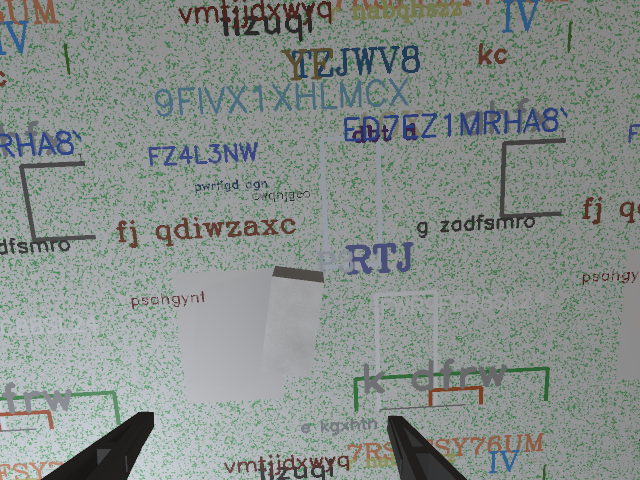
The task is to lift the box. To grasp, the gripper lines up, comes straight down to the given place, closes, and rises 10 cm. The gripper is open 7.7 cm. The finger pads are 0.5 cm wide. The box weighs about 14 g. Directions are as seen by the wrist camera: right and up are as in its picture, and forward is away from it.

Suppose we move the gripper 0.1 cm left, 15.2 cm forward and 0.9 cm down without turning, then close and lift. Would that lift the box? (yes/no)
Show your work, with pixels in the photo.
Open fingertips: [237, 339] and [350, 342]
Their height above the table: 0.9 cm
Way in: clear.
The fingers overlap it by 1.8 cm from their tips.
Width at the pads: 3.2 cm
Once gripped, the pads press on it head-on.
Weight: about 14 g
Center of mass: [292, 320], 1.7 cm horizontally from the middle of where it's gripped
The pads can hold that.
Answer: yes

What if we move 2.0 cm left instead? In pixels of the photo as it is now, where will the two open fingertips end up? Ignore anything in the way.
[93, 419] and [328, 422]
